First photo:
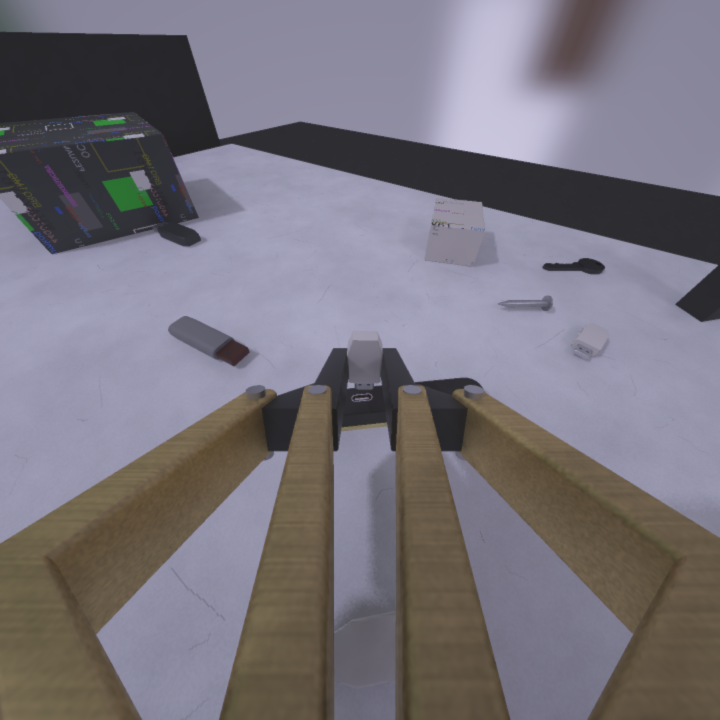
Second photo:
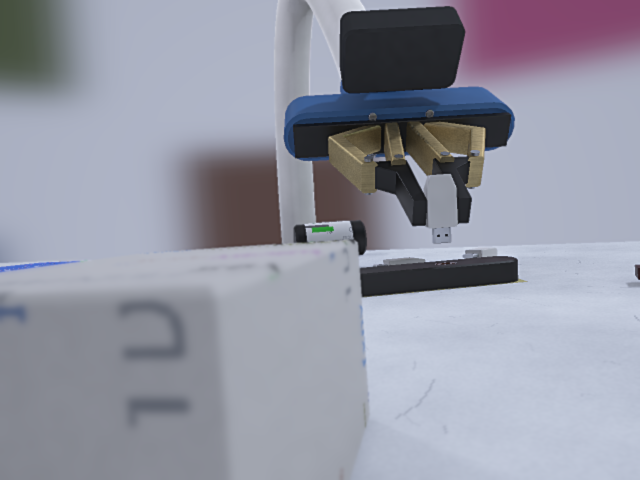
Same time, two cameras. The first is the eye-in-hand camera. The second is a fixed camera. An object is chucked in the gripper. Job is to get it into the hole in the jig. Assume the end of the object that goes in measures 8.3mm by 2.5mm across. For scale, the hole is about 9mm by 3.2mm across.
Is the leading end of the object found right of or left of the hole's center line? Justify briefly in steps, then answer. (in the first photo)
Tip at (364, 387), hole at (361, 397)
Gap along the axis ≈ 9.1 mm
Pushed straight in, it lands at (364, 399)
Its miss has a component of 2.2 px right
Scale that way ≈ 2.19 px/mm
Offset = 2.2 / 2.19 = 1.0 mm
=> right
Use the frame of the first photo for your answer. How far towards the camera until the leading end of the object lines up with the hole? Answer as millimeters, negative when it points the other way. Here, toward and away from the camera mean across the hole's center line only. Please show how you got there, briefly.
The first photo: tip at (364, 387), hole at (361, 397)
The second photo: tip at (442, 242), hole at (445, 263)
Let g be the gap along the axis, d the offset away from the first photo's camera, and s the offset to the right in the first photo
s ≈ 1.0 mm
In the first photo it looks 4.4 mm out along the axis: 0.6 g + 0.8 d - 0.01 s = 4.4
In the second photo it looks 9.1 mm out along the axis: 0.98 g - 0.17 d - 0.05 s = 9.1
Solving: g = 9.1 mm, d = -1.3 mm
=> -1.3
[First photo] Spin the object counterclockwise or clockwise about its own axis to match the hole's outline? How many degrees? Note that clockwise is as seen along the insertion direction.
counterclockwise, 7°
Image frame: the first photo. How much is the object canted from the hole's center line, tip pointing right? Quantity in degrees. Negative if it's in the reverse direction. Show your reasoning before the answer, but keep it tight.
Tip at (364, 387)
20 mm back along its center line: (364, 355)
If it were straight, that would be at (364, 354)
The difference has a component of 0.4 px right
At about 2.63 px/mm, that's 0.4 / 2.63 = 0.2 mm
Its rear end leans asin(0.2 / 20) = 1° that way, so its tip points left
=> -1
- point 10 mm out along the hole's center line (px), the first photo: (361, 383)
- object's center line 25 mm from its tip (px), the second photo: (439, 185)
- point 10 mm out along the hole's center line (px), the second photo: (445, 241)
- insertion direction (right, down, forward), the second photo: [0.06, 0.99, 0.12]
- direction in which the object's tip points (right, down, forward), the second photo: [0.07, 0.99, 0.10]
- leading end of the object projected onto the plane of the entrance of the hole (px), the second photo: (442, 263)
